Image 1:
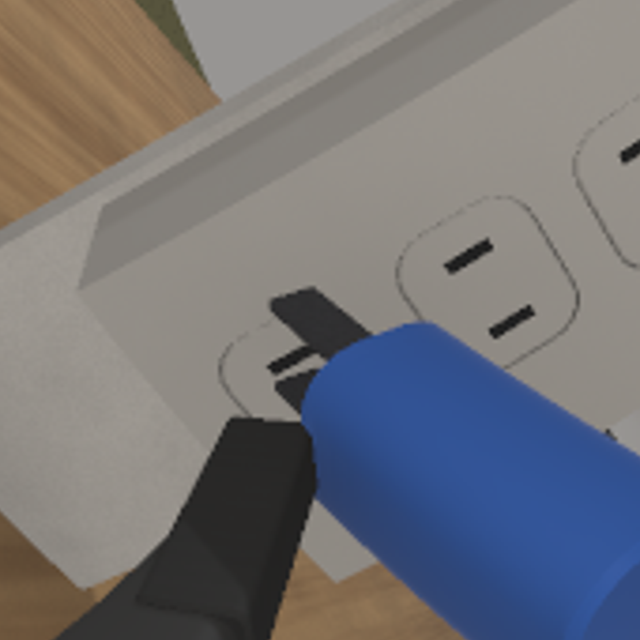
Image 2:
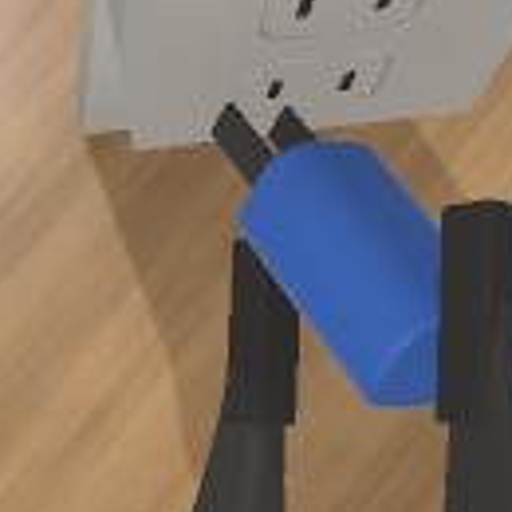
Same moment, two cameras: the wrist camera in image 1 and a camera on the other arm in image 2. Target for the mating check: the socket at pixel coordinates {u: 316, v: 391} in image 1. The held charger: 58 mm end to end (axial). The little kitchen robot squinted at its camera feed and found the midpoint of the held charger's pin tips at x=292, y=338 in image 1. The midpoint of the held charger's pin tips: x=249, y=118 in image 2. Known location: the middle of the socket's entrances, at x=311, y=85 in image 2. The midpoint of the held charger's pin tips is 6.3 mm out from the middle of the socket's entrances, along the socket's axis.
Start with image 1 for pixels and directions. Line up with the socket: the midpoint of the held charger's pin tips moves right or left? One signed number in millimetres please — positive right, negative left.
1.9
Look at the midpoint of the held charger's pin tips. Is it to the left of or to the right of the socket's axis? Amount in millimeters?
1.9 mm left
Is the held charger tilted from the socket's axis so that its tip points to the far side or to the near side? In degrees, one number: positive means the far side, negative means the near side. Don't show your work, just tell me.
-8
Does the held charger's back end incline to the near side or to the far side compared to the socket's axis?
far side
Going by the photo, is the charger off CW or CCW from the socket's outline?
It's off 29° CW.
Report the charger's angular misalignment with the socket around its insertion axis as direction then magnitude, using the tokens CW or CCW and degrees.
CW 29
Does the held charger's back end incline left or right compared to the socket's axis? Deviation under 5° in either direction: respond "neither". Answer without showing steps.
right
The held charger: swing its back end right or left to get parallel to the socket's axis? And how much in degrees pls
25° left
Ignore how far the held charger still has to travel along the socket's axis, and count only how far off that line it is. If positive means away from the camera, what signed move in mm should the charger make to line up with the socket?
+12.8 mm
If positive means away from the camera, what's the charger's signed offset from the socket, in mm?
-12.8 mm
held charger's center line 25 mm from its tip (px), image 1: x=414, y=444
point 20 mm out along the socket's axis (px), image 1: x=336, y=478
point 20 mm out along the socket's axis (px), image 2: x=333, y=191
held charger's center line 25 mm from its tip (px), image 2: x=326, y=215
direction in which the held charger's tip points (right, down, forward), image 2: [-0.39, -0.70, 0.60]
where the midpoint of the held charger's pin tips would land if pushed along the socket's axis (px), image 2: x=242, y=84
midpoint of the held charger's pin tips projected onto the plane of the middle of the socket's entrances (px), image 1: x=287, y=314
